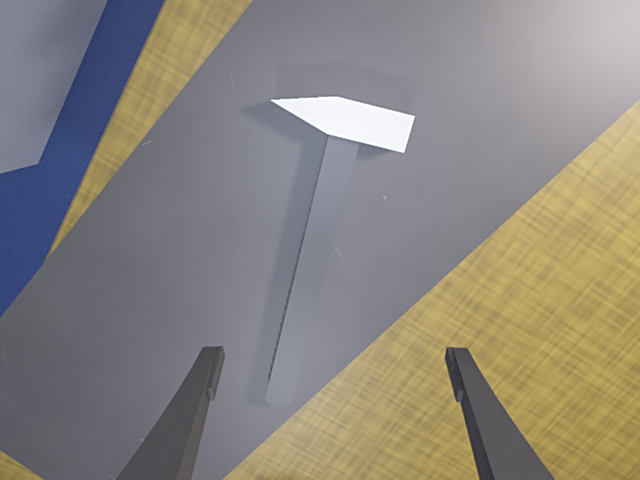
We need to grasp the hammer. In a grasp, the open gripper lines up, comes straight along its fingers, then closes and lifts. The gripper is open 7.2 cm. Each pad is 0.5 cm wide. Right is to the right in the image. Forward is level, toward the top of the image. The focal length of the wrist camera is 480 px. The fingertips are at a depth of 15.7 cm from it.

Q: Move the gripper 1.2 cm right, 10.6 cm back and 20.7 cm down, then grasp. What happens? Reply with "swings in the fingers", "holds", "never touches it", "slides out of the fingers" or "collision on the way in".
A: collision on the way in
